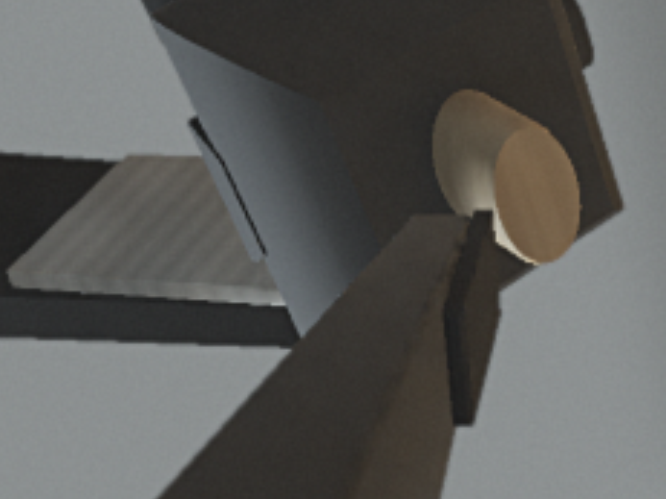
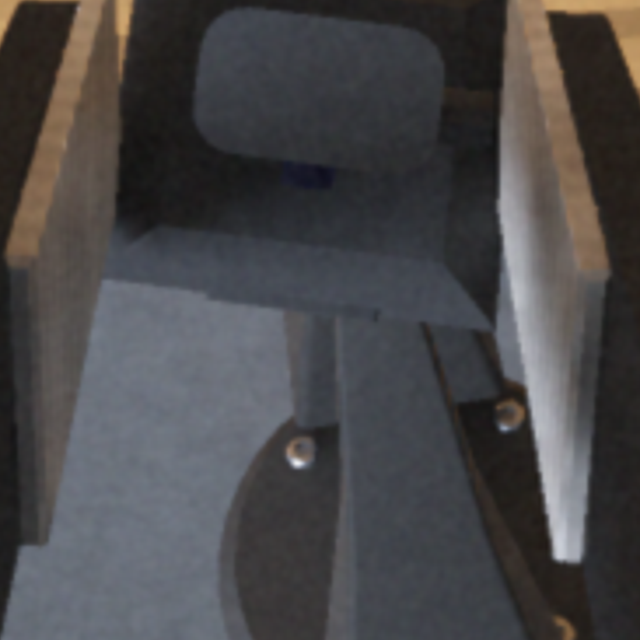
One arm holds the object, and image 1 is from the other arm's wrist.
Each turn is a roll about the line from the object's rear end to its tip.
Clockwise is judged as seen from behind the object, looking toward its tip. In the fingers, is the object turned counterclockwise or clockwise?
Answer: clockwise

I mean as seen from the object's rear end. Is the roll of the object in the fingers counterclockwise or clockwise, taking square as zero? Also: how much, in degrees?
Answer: clockwise, 6 degrees

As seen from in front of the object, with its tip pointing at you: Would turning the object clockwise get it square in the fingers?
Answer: yes

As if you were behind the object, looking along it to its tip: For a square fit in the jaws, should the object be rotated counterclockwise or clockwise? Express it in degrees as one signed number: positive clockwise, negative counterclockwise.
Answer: -6
